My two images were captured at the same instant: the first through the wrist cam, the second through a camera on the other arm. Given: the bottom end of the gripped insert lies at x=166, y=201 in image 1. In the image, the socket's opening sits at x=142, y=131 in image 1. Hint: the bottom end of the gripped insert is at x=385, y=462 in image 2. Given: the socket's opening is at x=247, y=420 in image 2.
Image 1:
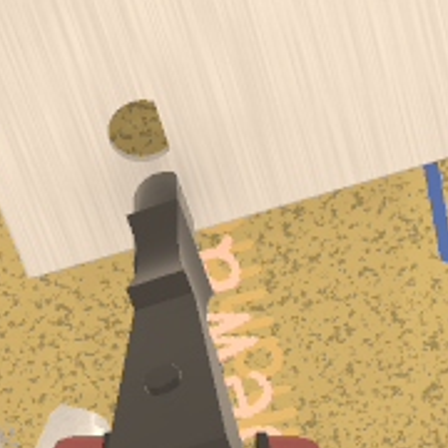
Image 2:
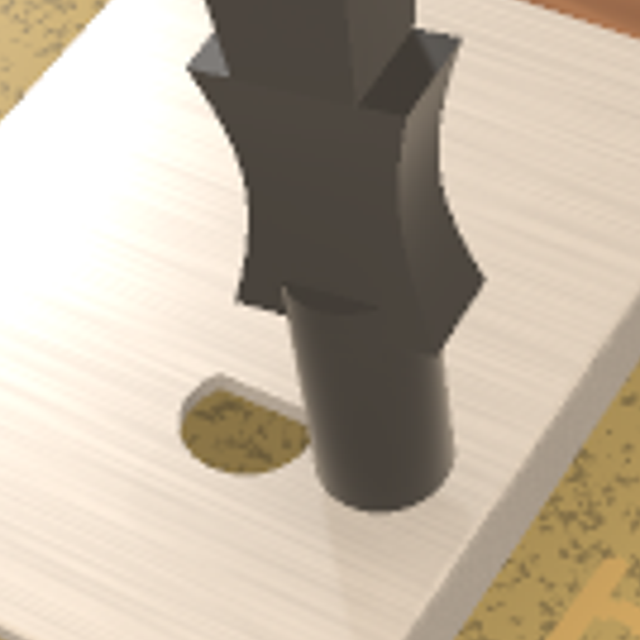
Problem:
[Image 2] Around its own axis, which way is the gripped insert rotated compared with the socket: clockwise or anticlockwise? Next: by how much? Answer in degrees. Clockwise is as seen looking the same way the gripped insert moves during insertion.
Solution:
Anticlockwise, 2°

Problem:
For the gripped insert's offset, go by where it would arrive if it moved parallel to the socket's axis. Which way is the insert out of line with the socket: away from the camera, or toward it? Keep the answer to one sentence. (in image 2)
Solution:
It is out of line toward the camera.

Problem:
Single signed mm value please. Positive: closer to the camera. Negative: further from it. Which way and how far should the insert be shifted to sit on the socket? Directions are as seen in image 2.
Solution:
-5.9

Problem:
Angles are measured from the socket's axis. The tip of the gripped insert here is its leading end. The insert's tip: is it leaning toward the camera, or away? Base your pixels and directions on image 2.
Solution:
toward

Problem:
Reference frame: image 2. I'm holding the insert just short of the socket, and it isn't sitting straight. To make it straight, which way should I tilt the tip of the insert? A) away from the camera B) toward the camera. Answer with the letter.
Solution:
A

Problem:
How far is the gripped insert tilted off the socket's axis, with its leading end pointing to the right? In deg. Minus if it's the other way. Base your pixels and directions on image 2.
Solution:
+6
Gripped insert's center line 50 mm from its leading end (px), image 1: x=179, y=381
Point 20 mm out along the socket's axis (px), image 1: x=150, y=199
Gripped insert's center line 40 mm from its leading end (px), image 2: x=319, y=37
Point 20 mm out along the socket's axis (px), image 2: x=238, y=238
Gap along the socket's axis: 1.9 mm
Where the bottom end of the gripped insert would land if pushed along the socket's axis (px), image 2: x=384, y=478
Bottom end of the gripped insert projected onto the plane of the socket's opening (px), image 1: x=165, y=194
